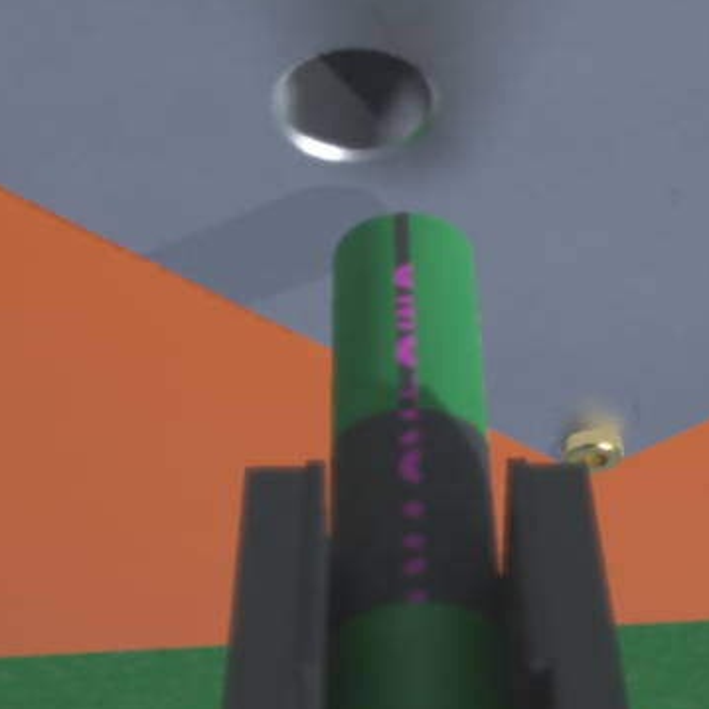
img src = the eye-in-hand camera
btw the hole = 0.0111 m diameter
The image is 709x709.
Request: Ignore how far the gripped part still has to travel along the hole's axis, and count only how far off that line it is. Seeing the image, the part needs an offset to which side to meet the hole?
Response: The left
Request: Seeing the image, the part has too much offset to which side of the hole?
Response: The right
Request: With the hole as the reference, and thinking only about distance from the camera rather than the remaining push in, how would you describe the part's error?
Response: Further from the camera than the target
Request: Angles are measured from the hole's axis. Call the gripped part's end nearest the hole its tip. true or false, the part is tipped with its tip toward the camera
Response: false
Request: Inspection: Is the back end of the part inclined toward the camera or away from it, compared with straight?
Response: The back end is inclined 6.5° toward the camera.
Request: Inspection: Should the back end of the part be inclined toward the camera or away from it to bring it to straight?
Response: The back end should be inclined 6.5° away from the camera.
